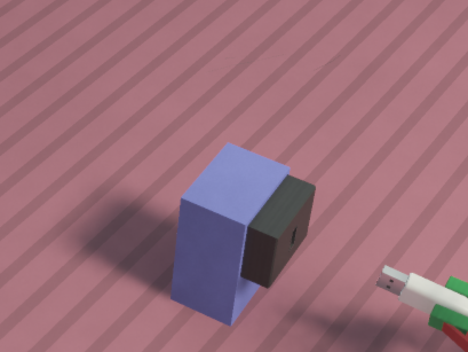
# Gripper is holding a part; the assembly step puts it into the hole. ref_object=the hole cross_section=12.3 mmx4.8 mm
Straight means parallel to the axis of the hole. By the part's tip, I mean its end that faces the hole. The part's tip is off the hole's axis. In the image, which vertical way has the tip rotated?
Up

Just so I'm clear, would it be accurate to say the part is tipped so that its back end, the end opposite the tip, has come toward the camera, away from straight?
No

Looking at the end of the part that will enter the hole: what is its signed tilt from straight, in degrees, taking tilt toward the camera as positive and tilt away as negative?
11°

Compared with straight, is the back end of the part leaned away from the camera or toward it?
Away from the camera
